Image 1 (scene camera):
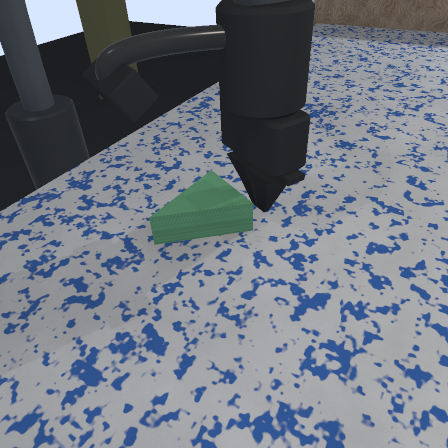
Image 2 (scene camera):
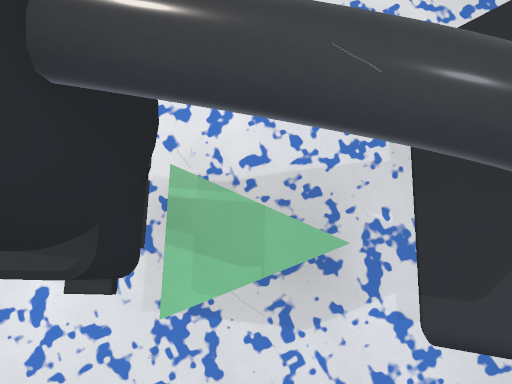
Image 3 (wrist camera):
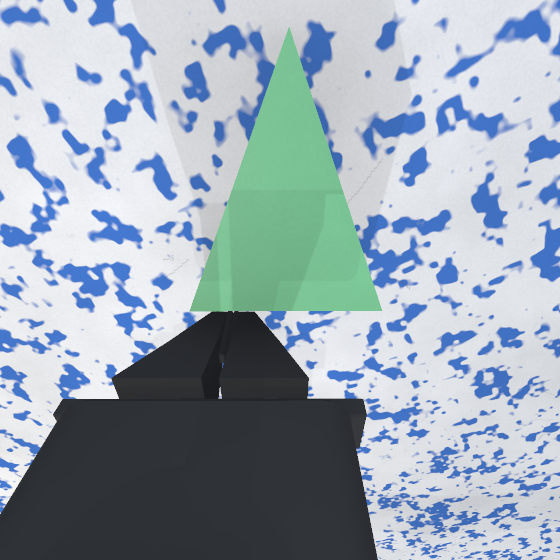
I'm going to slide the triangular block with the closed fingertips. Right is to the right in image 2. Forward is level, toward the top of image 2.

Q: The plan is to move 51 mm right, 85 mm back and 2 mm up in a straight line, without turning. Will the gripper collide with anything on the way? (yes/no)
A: yes
